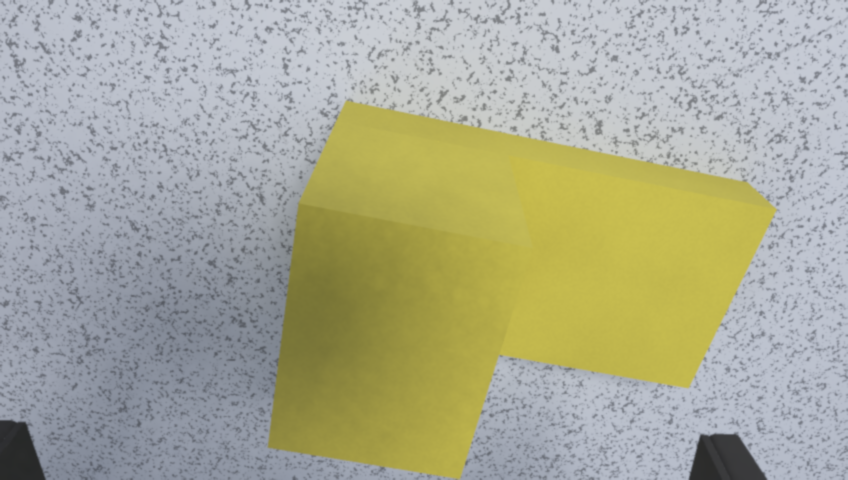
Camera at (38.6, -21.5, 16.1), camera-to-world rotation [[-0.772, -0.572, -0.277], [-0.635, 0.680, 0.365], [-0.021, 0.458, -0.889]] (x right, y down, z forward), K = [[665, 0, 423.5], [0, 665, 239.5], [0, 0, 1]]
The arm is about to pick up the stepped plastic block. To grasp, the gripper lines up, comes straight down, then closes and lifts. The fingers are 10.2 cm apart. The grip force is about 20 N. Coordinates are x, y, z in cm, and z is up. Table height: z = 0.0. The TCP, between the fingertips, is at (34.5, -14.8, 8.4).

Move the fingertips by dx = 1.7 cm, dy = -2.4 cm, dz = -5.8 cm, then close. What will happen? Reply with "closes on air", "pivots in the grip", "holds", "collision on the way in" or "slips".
holds

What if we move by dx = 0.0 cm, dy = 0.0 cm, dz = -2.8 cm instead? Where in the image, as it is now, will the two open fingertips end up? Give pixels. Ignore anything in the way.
(115, 350) and (641, 359)

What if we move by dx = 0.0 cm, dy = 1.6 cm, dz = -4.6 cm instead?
(116, 346) and (564, 353)

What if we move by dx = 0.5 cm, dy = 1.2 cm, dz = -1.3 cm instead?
(26, 427) and (597, 438)

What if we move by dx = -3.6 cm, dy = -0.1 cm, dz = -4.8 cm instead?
(292, 373) and (726, 381)
